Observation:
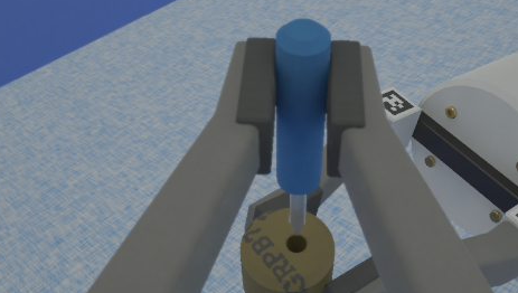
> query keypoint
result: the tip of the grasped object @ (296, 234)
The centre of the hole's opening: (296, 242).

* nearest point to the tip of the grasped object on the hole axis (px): (296, 232)
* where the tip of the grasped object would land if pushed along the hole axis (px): (296, 245)
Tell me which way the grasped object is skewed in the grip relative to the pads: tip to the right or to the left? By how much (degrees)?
0 degrees
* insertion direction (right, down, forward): [-0.02, 0.72, 0.69]
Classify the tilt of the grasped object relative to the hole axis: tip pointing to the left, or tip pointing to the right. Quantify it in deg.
0 degrees
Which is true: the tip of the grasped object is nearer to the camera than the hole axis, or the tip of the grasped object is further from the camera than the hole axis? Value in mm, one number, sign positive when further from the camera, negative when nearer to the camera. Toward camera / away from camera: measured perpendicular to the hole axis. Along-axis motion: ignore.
-0.7
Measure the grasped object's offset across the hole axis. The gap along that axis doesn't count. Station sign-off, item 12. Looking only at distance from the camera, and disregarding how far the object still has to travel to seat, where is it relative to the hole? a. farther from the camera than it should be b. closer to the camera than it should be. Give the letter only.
b
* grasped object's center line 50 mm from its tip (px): (301, 110)
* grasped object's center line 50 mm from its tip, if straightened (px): (301, 109)
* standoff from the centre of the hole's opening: 5.3 mm
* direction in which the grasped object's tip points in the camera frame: [-0.02, 0.72, 0.69]
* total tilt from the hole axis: 0 degrees
